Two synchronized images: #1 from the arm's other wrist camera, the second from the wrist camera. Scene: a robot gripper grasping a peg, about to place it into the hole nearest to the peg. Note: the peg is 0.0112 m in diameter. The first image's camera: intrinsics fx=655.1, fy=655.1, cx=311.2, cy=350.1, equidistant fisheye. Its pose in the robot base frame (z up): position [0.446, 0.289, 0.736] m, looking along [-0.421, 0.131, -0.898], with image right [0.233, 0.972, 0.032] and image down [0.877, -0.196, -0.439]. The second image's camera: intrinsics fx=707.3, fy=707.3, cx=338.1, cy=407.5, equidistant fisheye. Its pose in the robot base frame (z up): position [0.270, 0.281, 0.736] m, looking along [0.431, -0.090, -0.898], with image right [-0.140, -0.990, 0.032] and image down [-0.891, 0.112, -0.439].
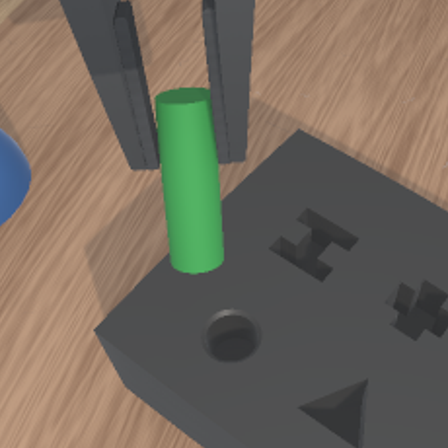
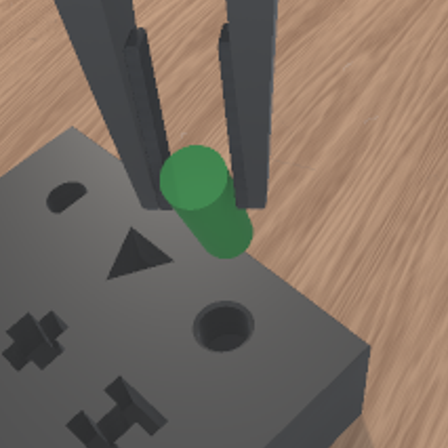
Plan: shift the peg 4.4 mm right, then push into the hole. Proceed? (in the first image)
No. Tilt the peg's tail end 5° left and 25° closer to the camera, pivoting on its lower end. Then make that move, and slide it straight in.
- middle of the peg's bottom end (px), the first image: (197, 259)
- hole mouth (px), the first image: (231, 335)
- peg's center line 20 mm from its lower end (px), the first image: (190, 171)
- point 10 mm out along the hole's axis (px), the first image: (228, 316)
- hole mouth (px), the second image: (223, 326)
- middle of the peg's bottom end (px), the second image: (226, 232)
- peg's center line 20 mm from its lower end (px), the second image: (209, 204)
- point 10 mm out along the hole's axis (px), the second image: (218, 303)
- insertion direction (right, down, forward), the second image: [-0.03, 0.44, 0.90]
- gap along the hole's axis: 36.0 mm
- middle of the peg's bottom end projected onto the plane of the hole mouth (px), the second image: (241, 325)
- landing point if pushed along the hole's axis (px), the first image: (214, 337)
